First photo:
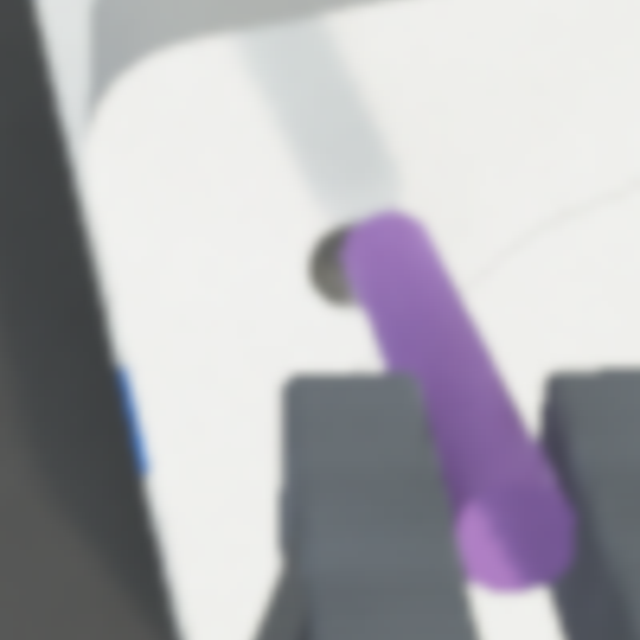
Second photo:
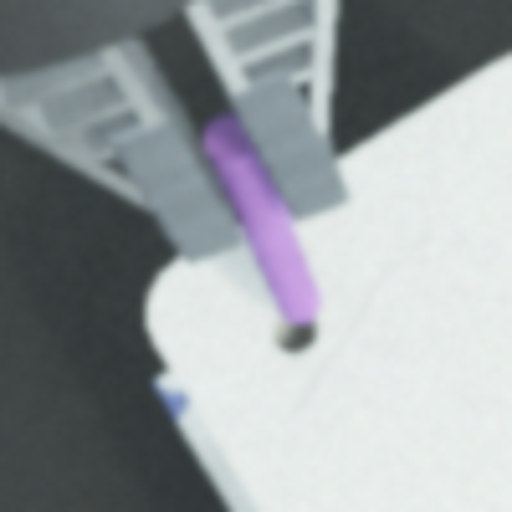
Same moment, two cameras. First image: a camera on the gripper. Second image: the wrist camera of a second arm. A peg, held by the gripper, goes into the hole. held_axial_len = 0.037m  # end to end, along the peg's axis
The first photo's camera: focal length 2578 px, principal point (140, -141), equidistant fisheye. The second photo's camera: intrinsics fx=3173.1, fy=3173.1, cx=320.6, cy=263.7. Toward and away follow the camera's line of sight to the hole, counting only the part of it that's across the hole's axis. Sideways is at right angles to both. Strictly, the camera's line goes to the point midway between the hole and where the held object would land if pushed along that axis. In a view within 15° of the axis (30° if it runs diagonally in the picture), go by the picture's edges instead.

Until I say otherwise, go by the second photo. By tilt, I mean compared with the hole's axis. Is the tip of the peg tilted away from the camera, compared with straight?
No
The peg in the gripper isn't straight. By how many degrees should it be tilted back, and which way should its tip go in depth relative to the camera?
2°, tip away from the camera
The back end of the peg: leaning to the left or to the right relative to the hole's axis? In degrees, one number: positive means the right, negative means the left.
2
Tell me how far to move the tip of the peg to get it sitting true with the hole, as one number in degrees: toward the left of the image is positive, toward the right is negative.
-2°
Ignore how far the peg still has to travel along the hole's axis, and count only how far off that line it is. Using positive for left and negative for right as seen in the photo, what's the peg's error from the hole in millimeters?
-1.8 mm
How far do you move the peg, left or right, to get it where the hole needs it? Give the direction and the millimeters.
1.8 mm left
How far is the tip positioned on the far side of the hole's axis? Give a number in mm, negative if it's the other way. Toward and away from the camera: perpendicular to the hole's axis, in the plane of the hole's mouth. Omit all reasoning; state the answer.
1.5
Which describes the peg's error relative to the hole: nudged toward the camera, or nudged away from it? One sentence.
It's nudged away from the camera.
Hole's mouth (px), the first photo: (353, 267)
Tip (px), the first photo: (389, 253)
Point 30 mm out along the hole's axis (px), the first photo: (416, 510)
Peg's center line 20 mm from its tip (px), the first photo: (449, 388)
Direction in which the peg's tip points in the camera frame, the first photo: [-0.04, -0.16, 0.99]
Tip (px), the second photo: (299, 301)
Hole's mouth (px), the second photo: (295, 331)
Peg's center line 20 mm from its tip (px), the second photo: (263, 217)
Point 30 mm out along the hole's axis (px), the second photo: (235, 219)
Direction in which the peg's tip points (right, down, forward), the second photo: [0.17, 0.42, 0.89]
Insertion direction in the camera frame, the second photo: [0.18, 0.38, 0.91]
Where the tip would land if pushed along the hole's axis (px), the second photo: (304, 311)
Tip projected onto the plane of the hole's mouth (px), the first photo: (384, 236)
